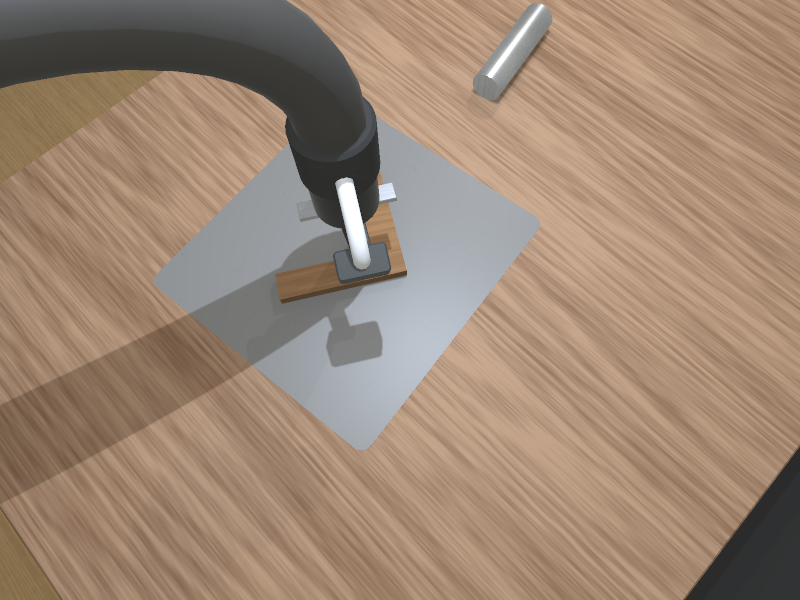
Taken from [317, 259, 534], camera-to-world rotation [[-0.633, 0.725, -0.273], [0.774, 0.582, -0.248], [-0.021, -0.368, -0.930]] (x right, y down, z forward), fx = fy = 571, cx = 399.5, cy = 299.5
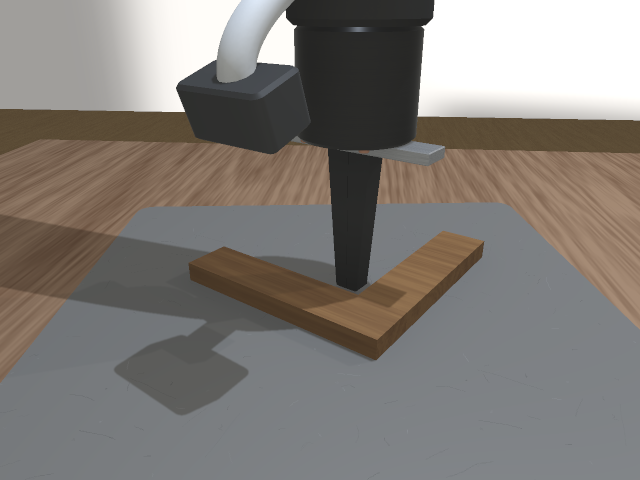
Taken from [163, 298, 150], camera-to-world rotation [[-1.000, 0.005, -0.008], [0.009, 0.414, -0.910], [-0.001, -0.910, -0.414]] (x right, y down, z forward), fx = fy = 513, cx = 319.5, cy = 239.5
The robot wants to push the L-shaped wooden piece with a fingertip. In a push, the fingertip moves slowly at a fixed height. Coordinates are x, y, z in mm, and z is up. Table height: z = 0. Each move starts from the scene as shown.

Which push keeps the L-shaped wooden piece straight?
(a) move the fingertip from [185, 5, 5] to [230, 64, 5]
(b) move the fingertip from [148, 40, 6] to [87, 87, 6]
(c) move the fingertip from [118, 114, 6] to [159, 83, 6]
(b)

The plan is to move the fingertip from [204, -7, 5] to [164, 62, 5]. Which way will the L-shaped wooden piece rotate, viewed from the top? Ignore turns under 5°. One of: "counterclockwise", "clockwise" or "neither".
counterclockwise

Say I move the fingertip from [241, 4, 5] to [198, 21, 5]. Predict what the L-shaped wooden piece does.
It slides along with almost no turn.

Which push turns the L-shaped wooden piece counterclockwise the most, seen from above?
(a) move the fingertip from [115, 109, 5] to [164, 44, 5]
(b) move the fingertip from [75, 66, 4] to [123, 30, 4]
(b)

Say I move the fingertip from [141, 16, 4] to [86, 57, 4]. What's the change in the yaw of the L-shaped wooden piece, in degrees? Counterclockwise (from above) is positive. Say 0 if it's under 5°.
-17

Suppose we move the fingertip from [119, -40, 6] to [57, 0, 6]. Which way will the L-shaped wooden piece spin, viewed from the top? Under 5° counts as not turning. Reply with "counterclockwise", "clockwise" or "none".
clockwise

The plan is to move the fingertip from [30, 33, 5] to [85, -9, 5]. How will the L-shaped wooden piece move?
It slides, and turns counterclockwise by about 20° (seen from above).

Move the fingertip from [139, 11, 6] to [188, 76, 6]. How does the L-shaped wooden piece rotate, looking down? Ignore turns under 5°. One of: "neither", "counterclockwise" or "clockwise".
counterclockwise

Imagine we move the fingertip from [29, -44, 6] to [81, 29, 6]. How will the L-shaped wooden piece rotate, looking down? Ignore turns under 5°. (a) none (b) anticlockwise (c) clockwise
c
